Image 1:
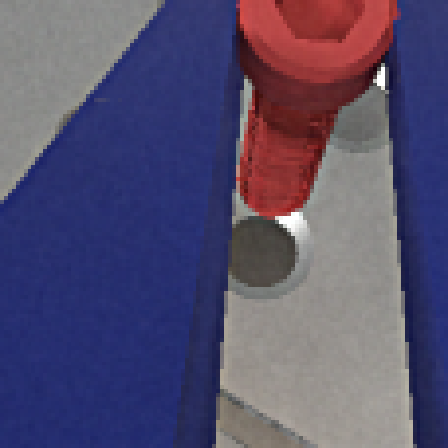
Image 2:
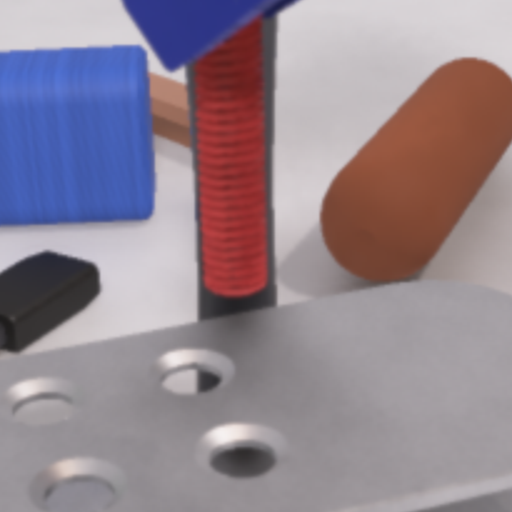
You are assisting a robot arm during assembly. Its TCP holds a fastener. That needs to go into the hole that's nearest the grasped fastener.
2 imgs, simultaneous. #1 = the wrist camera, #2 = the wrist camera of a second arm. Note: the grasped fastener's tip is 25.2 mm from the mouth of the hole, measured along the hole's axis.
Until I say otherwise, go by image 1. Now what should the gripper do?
It's lined up and straight, so guide it straight in.
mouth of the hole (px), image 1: [260, 248]
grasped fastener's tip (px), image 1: [274, 184]
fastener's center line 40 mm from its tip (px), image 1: [313, 28]
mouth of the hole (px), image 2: [242, 450]
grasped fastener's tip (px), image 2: [235, 282]
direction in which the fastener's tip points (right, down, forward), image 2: [0.05, 0.83, 0.56]
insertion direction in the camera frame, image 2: [0.05, 0.83, 0.56]
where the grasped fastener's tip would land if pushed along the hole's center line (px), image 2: [240, 451]
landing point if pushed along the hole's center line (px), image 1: [257, 248]
